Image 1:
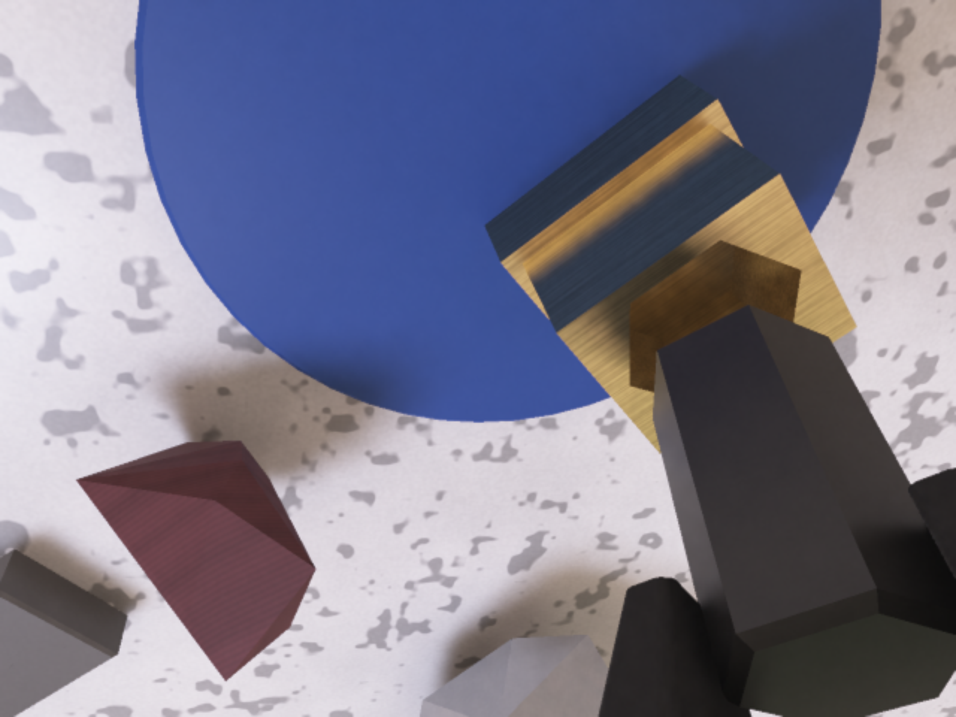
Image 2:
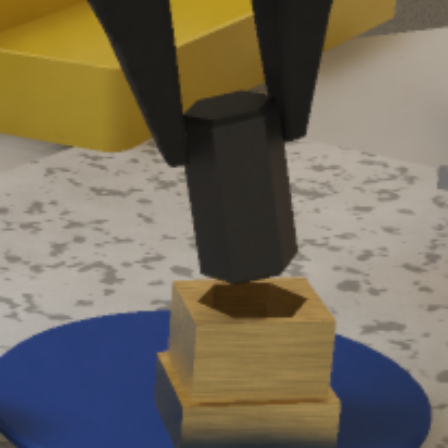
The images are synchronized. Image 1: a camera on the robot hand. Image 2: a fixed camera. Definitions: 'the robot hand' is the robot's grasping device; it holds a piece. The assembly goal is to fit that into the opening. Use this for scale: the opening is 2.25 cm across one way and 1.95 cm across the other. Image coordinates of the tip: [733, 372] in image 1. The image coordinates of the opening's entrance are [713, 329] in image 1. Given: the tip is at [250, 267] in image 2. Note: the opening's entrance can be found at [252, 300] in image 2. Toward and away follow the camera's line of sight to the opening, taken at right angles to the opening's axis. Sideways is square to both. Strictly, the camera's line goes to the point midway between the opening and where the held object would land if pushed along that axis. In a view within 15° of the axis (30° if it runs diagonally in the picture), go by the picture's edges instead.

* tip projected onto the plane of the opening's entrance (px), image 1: [706, 337]
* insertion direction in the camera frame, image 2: [-0.01, 0.88, 0.47]
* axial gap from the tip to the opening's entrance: 7.0 mm
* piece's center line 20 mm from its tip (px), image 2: [236, 170]
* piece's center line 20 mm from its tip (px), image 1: [793, 528]
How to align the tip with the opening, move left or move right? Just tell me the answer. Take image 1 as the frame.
right
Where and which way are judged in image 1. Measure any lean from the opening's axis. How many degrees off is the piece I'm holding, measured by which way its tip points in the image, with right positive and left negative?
12°
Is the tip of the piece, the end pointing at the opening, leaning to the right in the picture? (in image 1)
Yes
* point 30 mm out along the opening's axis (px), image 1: [872, 525]
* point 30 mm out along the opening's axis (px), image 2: [264, 152]
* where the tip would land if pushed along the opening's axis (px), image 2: [247, 300]
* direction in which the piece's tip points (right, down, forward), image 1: [0.00, -0.66, 0.76]
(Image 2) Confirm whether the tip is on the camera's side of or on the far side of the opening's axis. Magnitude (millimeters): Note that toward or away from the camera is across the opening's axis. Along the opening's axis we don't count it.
0.6 mm to the camera's side
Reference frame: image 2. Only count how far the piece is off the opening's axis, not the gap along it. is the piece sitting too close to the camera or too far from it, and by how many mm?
too close to the camera, 0.6 mm
